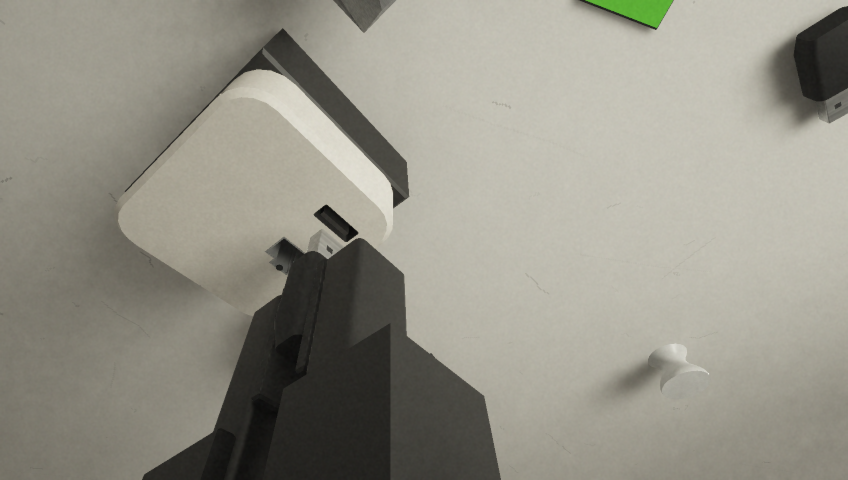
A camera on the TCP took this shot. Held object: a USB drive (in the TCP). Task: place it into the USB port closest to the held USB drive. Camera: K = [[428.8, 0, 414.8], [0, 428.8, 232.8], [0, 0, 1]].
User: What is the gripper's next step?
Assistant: It's lined up and straight, so slide it straight in.
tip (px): [333, 246]
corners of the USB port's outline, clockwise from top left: [312, 214], [326, 203], [359, 233], [346, 243]
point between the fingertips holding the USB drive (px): [328, 290]
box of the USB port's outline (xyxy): [312, 203, 359, 243]
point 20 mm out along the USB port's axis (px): [328, 271]
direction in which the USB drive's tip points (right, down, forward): [-0.05, -0.58, 0.81]
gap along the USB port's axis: 10.0 mm
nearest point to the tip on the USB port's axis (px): [332, 246]
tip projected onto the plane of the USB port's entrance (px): [337, 224]
